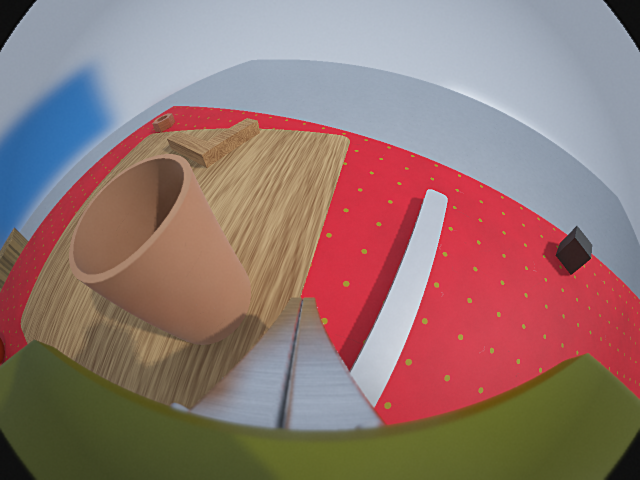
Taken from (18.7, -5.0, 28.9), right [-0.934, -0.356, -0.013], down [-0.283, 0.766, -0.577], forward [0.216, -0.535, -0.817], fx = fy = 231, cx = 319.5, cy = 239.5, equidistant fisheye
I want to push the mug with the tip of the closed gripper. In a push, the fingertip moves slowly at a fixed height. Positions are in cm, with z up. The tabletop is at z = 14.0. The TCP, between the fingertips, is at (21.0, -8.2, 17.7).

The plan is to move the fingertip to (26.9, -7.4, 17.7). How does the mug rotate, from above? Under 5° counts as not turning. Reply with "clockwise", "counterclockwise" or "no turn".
no turn

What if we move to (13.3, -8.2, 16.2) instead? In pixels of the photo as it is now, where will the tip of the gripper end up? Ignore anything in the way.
(433, 354)

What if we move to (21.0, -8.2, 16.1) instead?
(305, 316)

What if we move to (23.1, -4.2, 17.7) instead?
(232, 359)

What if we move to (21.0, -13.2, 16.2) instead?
(334, 245)
